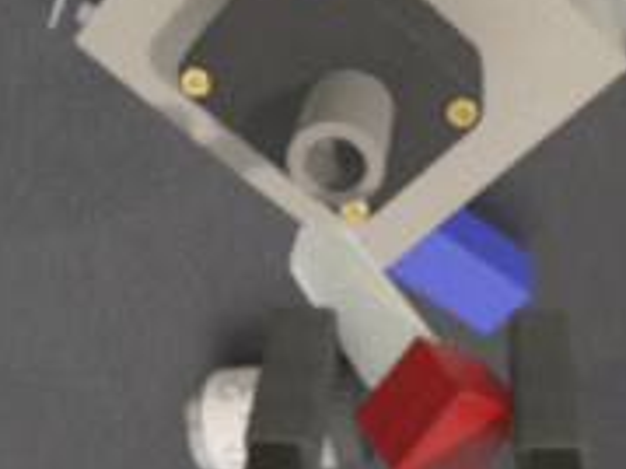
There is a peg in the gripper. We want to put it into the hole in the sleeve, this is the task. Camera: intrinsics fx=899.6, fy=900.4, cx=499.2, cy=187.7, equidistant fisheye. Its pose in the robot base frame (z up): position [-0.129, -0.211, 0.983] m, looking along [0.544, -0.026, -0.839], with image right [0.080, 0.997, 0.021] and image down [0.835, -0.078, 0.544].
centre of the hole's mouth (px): (335, 165)
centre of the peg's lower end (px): (308, 233)
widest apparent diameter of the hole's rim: 65 px
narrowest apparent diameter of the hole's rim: 54 px
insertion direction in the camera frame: [-0.02, -0.54, 0.84]
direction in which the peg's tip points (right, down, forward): [-0.52, -0.48, 0.71]
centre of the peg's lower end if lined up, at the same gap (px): (312, 256)
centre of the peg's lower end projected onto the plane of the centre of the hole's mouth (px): (332, 144)
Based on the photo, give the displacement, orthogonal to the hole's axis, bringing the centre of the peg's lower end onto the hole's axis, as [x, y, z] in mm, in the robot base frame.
[4.7, -0.2, 0.0]
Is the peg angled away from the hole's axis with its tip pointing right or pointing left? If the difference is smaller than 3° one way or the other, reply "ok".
left
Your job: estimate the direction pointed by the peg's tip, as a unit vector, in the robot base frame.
[-0.06, -0.50, -0.86]
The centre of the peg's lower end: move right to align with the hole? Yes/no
yes
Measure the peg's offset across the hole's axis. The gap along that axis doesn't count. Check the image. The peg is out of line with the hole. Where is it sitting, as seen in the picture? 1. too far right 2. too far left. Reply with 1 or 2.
2
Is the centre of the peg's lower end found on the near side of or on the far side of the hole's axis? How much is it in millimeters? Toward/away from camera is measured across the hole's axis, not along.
near side, 4.4 mm
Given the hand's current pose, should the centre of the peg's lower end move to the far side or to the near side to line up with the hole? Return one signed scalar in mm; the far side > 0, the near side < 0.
+4.4
